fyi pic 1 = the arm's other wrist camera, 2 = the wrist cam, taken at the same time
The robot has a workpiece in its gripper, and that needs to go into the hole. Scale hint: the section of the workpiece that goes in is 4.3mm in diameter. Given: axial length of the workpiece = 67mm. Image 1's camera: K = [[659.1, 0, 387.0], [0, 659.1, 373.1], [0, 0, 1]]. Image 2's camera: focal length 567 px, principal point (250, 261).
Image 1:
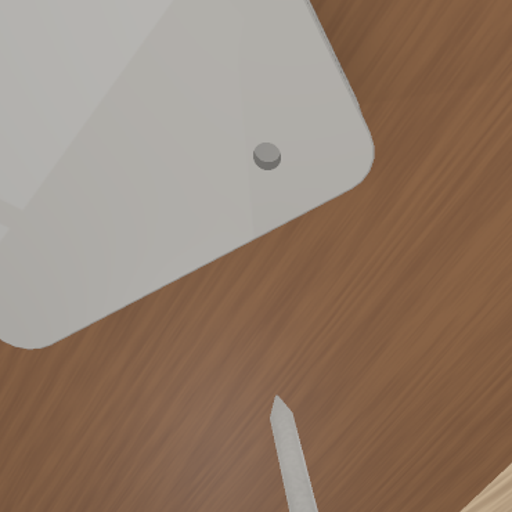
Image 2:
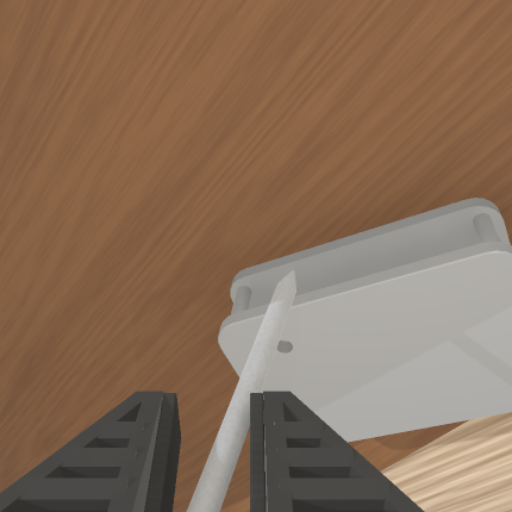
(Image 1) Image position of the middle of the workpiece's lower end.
(276, 396)
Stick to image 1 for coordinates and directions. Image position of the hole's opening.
(267, 156)
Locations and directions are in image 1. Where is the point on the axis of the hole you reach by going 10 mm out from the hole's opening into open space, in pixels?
(266, 174)
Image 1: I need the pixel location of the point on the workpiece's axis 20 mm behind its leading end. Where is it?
(292, 465)
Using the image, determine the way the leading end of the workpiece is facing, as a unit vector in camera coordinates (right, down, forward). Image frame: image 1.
[-0.27, -0.56, 0.78]
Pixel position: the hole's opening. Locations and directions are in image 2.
(284, 346)
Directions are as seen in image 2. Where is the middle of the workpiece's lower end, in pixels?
(293, 271)
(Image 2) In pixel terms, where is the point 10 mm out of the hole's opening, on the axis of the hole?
(281, 371)
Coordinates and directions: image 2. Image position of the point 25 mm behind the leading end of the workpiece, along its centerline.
(265, 345)
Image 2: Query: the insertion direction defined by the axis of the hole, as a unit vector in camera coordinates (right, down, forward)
[0.13, -0.57, 0.81]
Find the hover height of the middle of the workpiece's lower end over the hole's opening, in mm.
18.9
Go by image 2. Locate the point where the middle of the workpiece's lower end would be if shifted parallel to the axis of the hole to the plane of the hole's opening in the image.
(298, 227)
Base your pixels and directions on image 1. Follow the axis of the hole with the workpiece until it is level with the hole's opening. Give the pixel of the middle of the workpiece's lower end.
(277, 344)
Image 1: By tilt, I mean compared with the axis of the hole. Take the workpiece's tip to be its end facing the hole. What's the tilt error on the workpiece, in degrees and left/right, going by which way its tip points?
8° left
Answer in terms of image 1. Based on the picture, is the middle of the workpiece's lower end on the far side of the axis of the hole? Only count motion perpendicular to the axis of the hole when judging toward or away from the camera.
yes
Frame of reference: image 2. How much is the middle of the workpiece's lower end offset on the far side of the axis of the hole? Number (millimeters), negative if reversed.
-40.9
